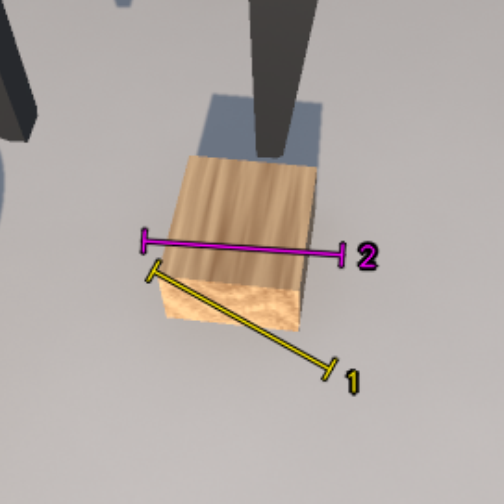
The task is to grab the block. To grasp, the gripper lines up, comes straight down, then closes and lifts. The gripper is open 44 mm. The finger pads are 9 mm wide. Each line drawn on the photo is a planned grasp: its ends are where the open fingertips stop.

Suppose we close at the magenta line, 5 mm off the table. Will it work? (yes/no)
yes
